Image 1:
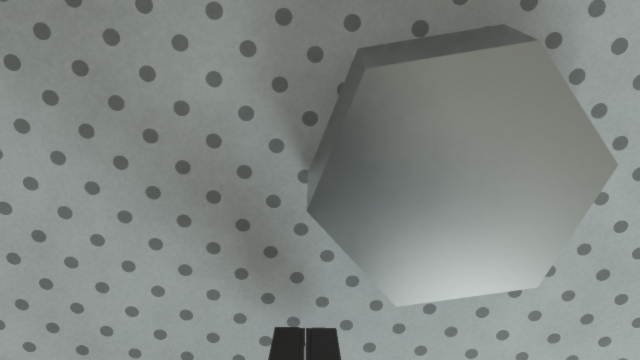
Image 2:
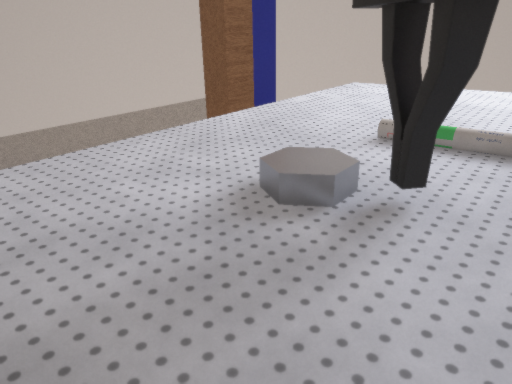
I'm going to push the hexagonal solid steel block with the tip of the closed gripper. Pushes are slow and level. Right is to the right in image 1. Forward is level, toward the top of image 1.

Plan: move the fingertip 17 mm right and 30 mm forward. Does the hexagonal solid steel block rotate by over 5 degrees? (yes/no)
no

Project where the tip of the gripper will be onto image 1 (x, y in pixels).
(384, 233)

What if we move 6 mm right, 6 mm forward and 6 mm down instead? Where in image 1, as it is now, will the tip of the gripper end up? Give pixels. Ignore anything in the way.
(332, 310)

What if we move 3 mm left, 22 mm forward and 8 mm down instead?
(292, 246)
